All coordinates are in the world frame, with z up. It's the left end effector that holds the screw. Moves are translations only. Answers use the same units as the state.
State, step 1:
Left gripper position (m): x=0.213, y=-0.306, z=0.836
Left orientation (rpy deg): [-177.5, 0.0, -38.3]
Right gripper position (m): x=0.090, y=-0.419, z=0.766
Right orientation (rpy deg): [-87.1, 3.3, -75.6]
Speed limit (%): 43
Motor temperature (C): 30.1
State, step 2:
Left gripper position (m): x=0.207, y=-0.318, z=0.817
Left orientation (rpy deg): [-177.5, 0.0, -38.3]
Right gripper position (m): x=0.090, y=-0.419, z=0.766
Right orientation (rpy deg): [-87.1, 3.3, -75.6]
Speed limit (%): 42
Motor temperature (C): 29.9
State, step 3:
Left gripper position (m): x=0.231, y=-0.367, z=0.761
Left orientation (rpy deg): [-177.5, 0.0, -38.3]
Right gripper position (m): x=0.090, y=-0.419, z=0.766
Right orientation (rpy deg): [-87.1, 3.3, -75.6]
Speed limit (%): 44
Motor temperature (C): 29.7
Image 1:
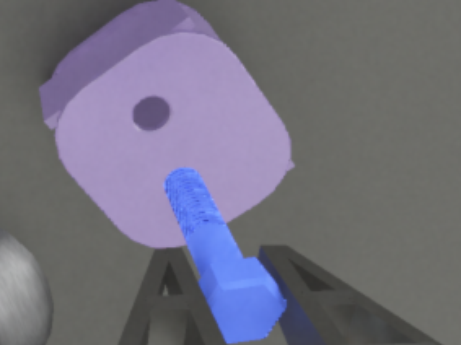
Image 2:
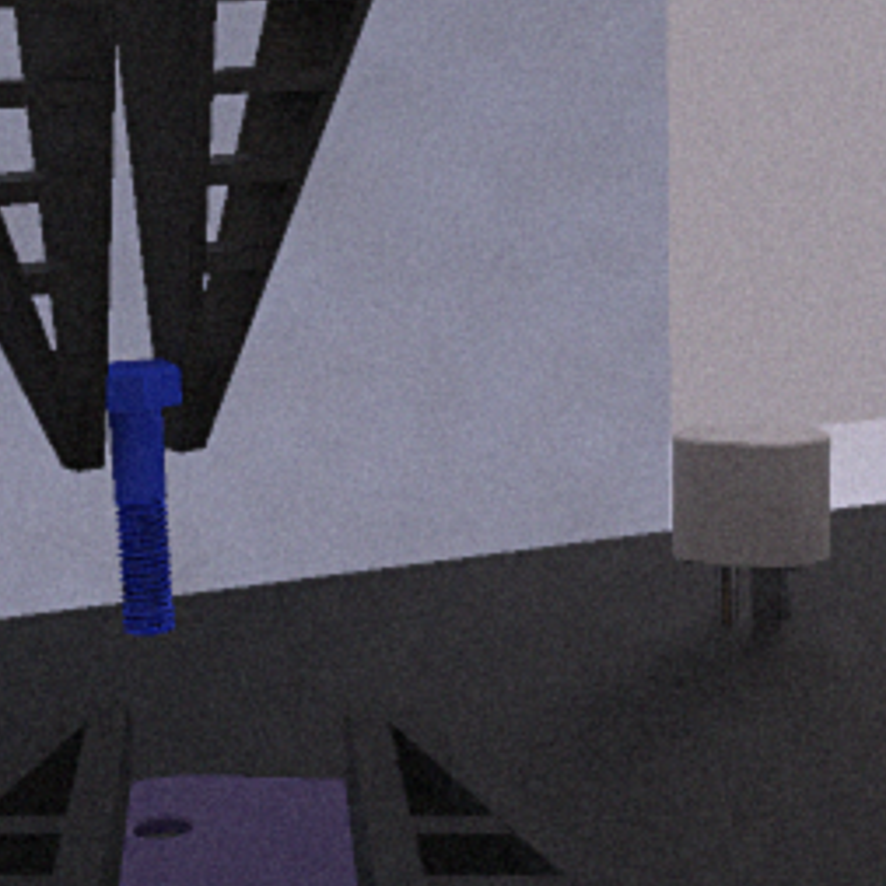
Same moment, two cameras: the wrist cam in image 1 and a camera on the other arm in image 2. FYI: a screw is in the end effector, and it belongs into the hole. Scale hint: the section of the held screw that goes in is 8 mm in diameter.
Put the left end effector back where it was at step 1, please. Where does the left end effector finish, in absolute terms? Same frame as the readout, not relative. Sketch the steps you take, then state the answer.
Now at x=0.231, y=-0.367, z=0.761
Move by x=-0.018, y=0.061, z=0.075
x: 0.231 - 0.018 = 0.213
y: -0.367 + 0.061 = -0.306
z: 0.761 + 0.075 = 0.836
Answer: x=0.213, y=-0.306, z=0.836

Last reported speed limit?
44%
